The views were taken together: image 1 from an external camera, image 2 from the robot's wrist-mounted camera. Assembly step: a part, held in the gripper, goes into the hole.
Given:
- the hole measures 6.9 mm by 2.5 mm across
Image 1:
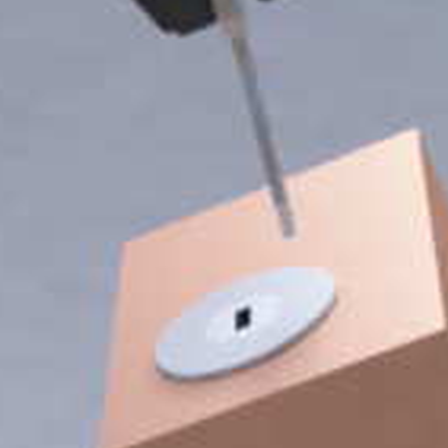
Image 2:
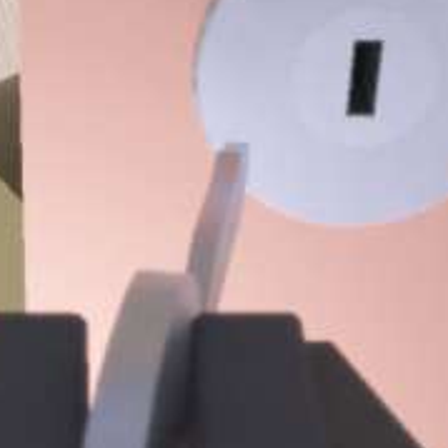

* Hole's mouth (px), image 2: (364, 78)
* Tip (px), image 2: (237, 152)
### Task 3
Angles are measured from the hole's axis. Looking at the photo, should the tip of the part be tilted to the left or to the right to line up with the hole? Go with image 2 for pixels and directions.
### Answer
To the left.
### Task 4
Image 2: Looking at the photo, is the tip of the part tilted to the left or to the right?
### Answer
To the right.
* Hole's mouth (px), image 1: (242, 319)
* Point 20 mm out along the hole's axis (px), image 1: (186, 202)
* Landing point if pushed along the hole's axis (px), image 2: (232, 109)
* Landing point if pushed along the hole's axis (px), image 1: (312, 283)
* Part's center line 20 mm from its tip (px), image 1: (257, 108)
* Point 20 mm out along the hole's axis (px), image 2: (400, 188)
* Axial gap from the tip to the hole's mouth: 8.4 mm
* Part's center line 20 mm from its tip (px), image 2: (203, 279)
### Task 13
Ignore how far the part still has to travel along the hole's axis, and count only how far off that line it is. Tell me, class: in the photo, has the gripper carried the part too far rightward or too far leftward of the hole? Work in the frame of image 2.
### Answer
It has carried it too far leftward.
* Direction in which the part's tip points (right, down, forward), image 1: [0.27, 0.91, 0.32]
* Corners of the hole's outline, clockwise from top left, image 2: (354, 39), (383, 40), (374, 116), (345, 116)
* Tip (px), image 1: (289, 234)
